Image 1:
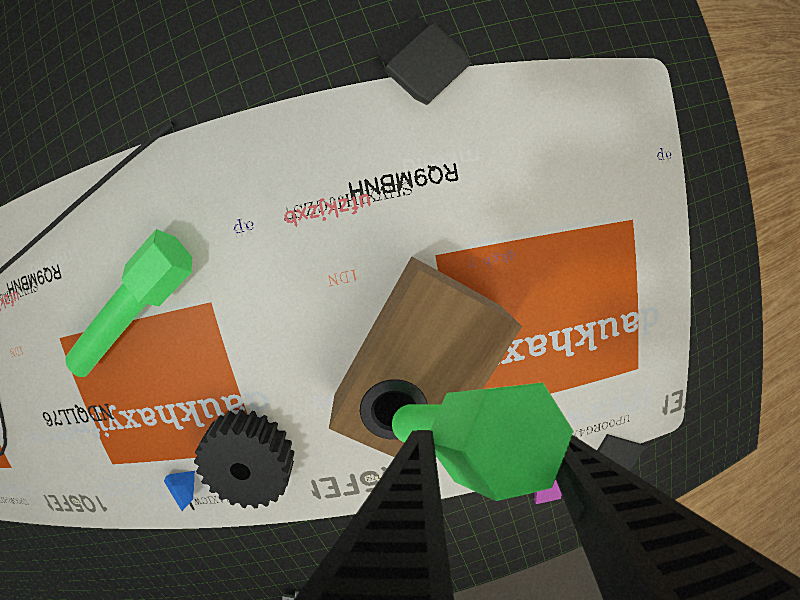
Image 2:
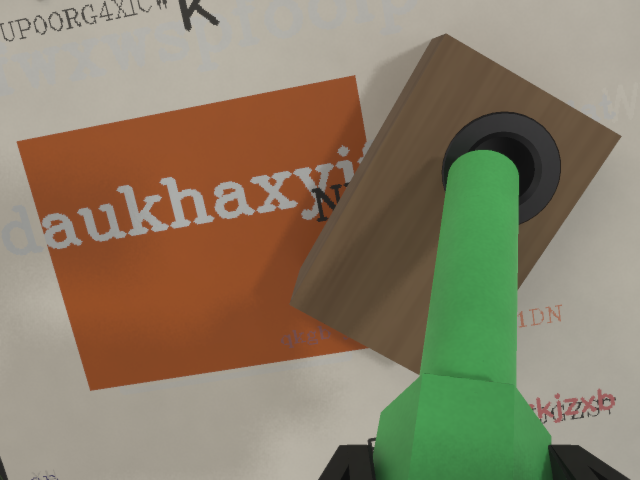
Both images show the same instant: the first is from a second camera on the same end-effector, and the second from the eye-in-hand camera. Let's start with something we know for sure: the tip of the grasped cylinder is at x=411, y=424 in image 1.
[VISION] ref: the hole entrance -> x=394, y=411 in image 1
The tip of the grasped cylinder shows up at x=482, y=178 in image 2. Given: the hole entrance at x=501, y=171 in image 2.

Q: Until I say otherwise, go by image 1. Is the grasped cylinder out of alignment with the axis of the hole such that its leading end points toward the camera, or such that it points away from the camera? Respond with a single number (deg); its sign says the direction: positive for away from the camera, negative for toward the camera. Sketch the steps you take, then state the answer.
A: Leading end at x=411, y=424
50 mm back along its center line: x=449, y=430
If it were straight, that would be at x=423, y=498
The difference has a component of 52.1 px toward the camera
At about 2.41 px/mm, that's 52.1 / 2.41 = 21.6 mm
Its tail end leans asin(21.6 / 50) = 26° that way, so its leading end points away from the camera
=> 26

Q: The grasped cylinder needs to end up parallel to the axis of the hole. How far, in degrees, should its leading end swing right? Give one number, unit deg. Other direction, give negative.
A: 13

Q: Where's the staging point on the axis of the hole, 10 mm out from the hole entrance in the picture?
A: x=395, y=422

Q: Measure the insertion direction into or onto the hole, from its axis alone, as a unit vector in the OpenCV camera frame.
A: [-0.06, -0.25, 0.97]

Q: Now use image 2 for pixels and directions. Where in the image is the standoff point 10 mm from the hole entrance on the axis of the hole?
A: x=509, y=177

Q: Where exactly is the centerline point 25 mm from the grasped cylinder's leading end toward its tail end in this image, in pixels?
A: x=477, y=245

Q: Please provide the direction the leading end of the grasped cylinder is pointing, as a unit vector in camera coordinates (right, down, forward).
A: [0.22, -0.65, 0.72]

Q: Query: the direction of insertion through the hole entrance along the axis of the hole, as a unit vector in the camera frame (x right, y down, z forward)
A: [0.06, -0.25, 0.97]

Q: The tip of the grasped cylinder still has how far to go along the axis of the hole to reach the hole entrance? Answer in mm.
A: 12.0 mm

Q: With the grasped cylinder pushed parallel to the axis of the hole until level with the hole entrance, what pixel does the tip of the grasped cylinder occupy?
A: x=475, y=171

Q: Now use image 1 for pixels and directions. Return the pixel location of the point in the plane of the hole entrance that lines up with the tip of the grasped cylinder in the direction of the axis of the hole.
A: x=409, y=410
